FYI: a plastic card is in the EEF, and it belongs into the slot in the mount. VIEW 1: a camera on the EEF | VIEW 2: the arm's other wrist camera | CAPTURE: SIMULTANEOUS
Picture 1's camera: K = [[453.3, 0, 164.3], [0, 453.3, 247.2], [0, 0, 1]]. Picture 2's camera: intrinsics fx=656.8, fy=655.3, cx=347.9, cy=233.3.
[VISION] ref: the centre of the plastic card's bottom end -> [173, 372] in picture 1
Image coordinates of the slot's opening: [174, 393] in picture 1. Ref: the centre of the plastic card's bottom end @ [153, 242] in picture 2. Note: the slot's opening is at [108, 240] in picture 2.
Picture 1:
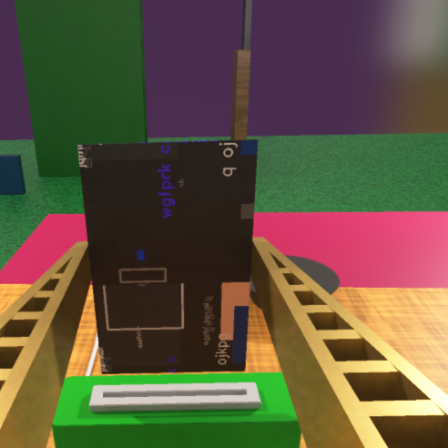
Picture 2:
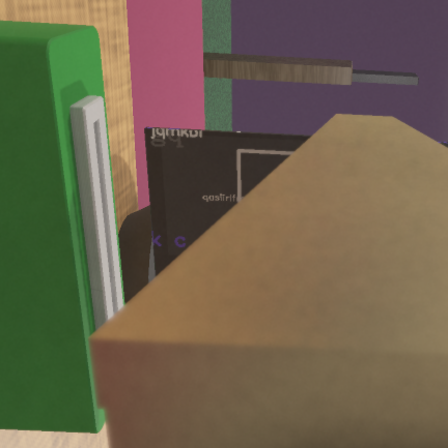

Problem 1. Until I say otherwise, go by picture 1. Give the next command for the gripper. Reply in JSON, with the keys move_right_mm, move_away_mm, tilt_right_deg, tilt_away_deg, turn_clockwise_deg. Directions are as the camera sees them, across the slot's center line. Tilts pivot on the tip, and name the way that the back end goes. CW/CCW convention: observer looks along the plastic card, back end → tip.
{"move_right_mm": 0.3, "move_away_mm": 0.3, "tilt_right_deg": 0, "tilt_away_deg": 0, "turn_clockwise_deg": 0}
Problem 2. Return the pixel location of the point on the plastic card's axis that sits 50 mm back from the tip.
[170, 251]
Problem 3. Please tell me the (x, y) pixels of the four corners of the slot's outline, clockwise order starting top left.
[103, 392], [246, 389], [247, 394], [102, 396]
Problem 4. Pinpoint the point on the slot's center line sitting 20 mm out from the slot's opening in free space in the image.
[173, 350]
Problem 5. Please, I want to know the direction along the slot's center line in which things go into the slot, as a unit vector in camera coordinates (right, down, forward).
[0.03, 0.91, 0.40]
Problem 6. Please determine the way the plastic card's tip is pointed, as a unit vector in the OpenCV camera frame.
[0.03, 0.91, 0.40]
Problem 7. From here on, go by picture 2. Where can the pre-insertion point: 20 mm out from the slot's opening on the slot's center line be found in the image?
[195, 245]
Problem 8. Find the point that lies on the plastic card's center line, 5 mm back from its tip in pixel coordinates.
[174, 243]
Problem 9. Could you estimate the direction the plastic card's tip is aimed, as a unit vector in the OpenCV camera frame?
[-1.00, -0.05, -0.02]
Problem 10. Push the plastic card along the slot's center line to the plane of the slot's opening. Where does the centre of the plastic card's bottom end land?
[108, 240]
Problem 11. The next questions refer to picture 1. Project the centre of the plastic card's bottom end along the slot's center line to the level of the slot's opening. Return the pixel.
[173, 393]
